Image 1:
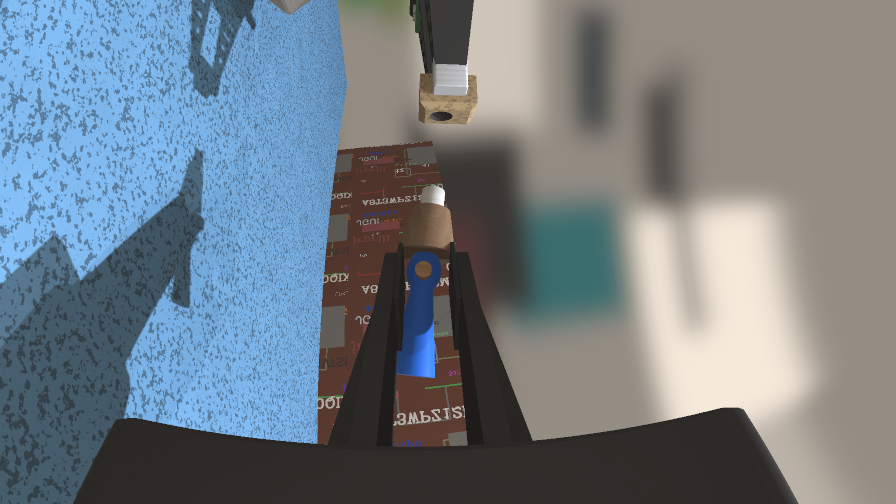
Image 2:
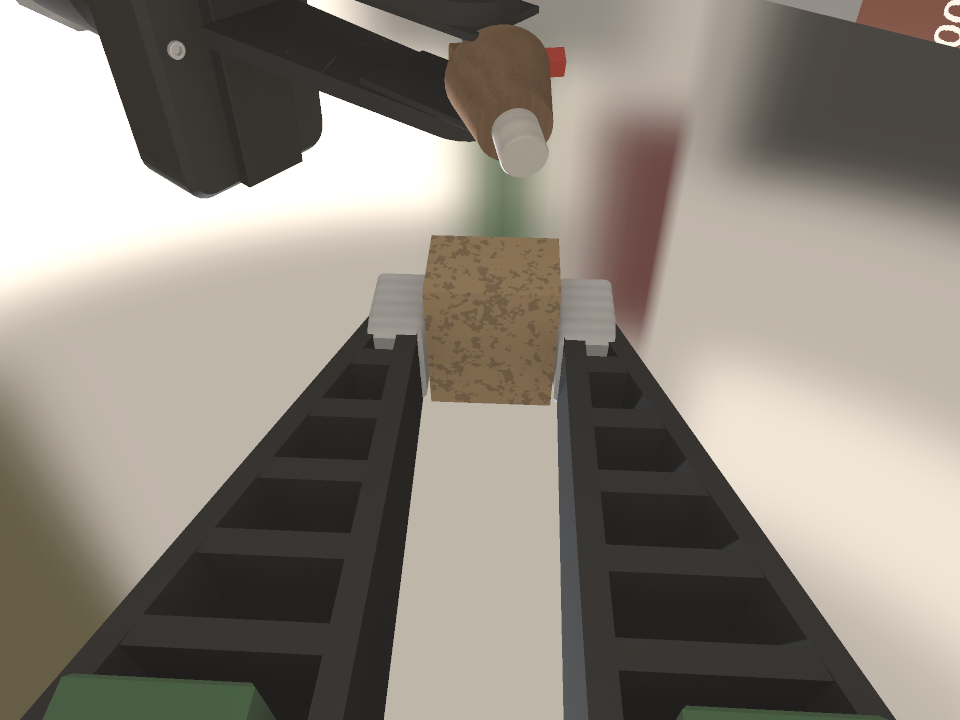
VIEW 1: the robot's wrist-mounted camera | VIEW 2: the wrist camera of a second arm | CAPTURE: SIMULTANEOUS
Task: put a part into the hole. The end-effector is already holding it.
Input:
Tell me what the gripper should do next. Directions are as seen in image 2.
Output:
Swing the part's tail end 13° right and 7° to the far side, pivoting on its leading end. Move the part 5.1 mm left and 3.0 mm to the far side. Then push it straight in.
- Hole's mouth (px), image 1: [441, 116]
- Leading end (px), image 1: [433, 191]
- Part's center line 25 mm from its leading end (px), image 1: [426, 246]
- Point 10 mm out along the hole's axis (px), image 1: [441, 137]
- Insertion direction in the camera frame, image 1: [-0.01, -0.99, 0.11]
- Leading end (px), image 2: [524, 158]
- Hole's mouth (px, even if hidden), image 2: [491, 273]
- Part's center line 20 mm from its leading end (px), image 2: [505, 99]
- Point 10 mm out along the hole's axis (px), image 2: [493, 238]
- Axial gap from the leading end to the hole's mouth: 32.1 mm
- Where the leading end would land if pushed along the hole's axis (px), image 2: [523, 260]
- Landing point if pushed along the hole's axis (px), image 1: [433, 121]
